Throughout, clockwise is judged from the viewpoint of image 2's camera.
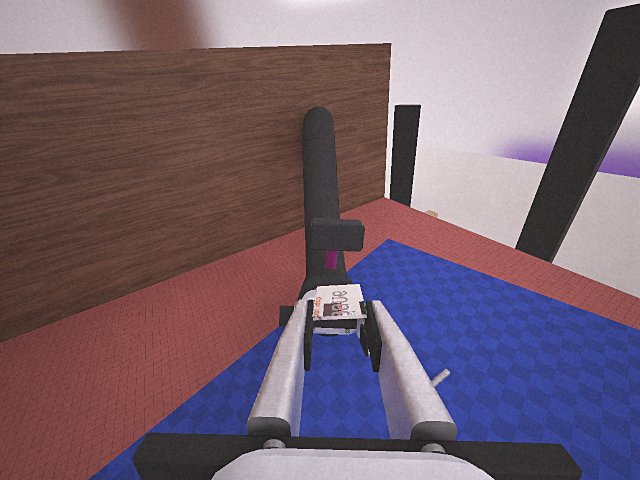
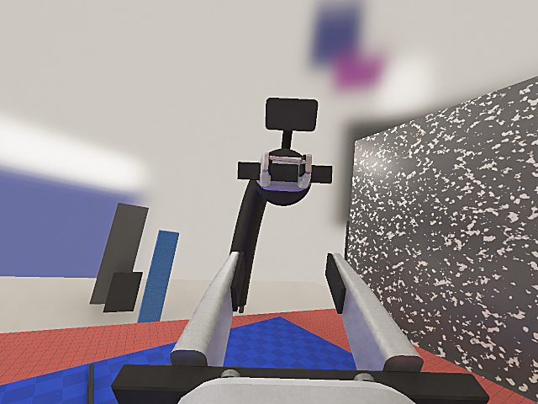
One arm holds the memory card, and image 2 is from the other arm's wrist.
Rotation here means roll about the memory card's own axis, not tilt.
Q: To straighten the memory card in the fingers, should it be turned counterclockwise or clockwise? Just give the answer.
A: Counterclockwise
